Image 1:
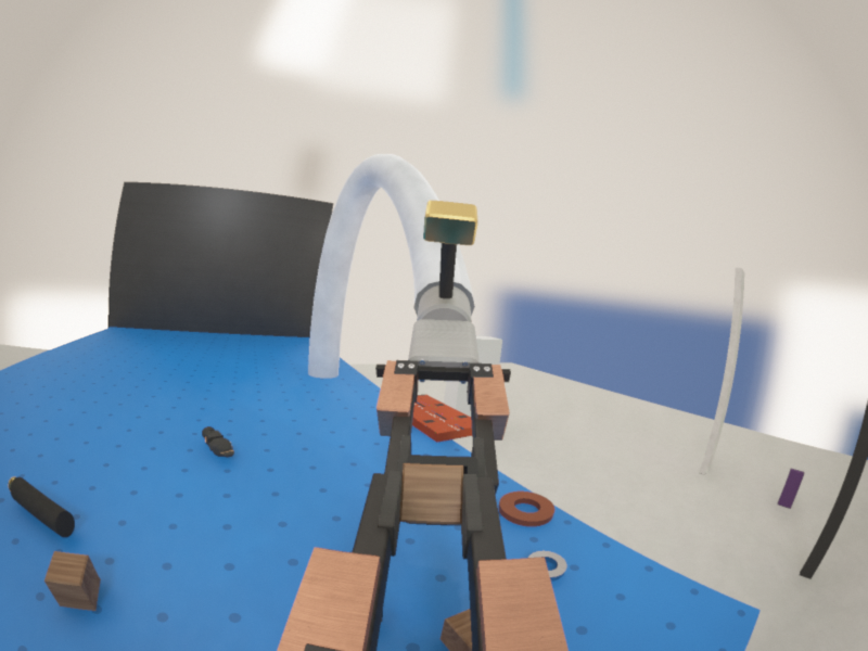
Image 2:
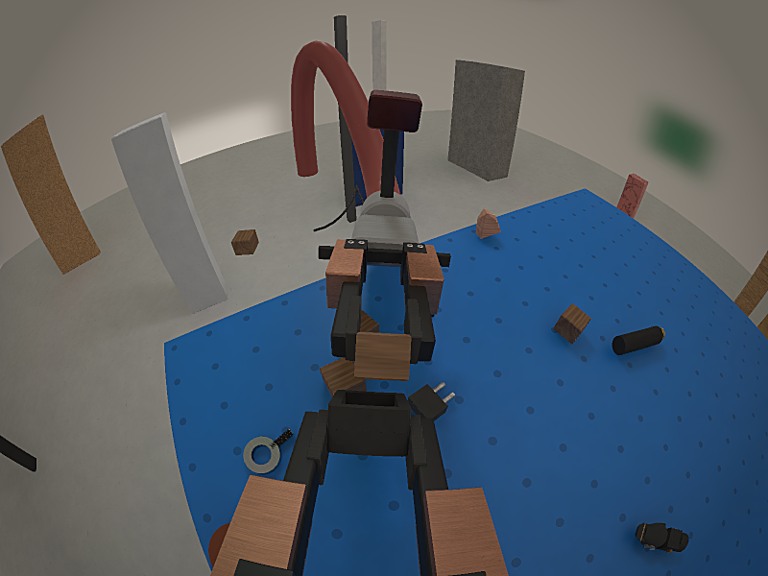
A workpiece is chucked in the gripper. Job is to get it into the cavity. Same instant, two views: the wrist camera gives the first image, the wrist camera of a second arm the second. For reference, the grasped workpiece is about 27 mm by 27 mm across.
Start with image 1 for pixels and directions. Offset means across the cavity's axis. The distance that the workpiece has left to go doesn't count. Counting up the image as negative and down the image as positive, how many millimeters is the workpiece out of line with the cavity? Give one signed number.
+5 mm
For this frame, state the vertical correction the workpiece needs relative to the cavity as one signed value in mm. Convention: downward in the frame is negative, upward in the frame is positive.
+5 mm
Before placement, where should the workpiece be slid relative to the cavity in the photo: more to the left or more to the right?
It should be slid more to the right.
